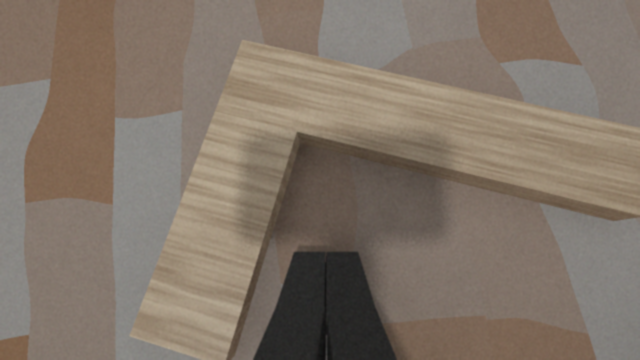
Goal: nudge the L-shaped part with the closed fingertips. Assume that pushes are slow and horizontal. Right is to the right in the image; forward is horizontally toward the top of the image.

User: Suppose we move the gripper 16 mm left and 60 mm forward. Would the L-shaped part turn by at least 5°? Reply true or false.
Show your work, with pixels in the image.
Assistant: The push goes from (326, 275) to (279, 96).
In the image, it goes mostly up.
The center of mass is at (355, 160).
The push's line passes left of the center of mass.
Pushing up, left of the center of mass, turns it clockwise.
Answer: true
